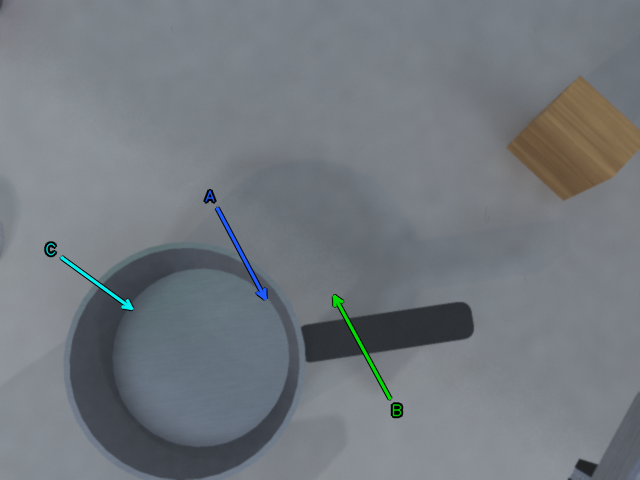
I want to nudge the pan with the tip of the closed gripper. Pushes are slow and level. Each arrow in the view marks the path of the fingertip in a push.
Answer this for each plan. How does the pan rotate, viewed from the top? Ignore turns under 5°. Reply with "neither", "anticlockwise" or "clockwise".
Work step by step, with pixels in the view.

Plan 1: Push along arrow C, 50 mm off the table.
Center of mass: (204, 357)
Path: (61, 257) to (131, 308)
Looking along the push, its line passes 1 mm left of the center of mass.
That leaves almost no lever to turn it.
Answer: neither
